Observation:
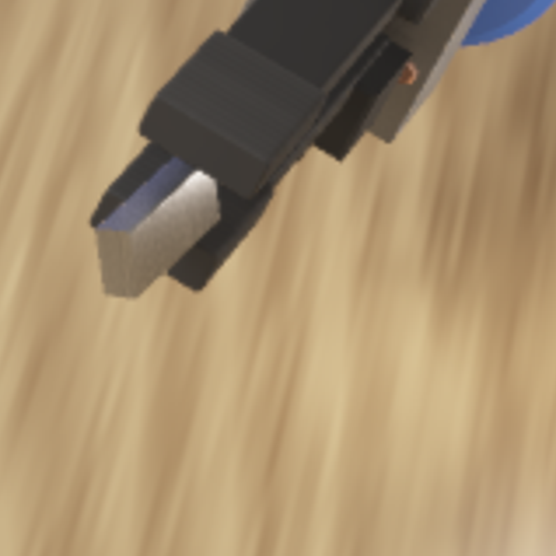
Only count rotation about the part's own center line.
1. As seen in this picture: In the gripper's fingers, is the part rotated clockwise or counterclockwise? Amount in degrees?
32° counterclockwise
